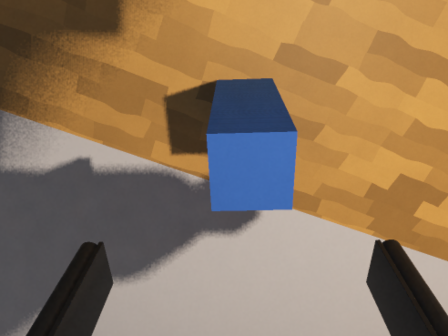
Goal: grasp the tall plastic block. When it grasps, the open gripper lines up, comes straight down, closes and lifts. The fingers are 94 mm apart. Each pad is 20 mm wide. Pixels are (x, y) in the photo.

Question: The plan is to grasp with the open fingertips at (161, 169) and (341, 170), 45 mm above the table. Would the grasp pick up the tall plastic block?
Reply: Yes
